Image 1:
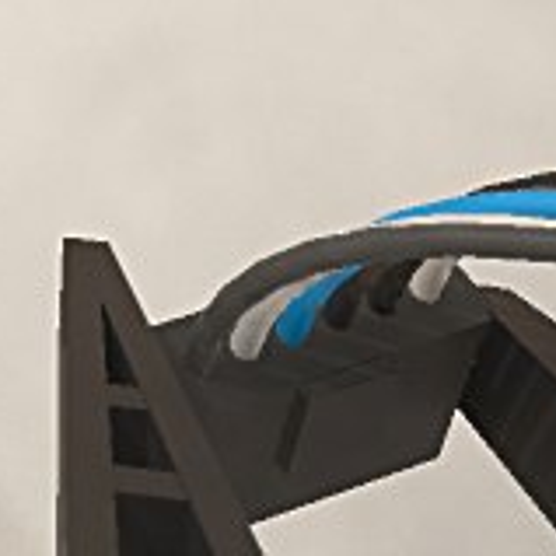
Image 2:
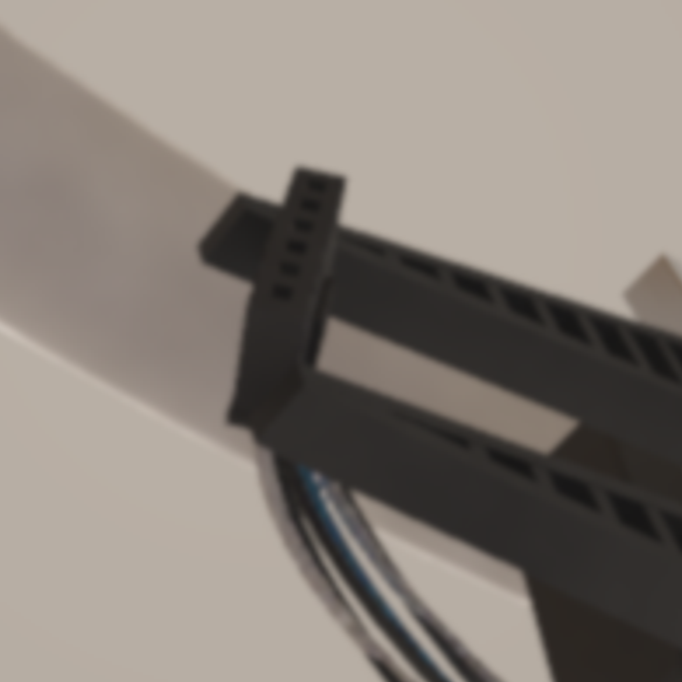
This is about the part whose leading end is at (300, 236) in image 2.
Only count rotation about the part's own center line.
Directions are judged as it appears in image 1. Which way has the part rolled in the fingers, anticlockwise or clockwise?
Anticlockwise

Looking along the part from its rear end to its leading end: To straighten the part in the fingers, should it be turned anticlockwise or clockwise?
Clockwise
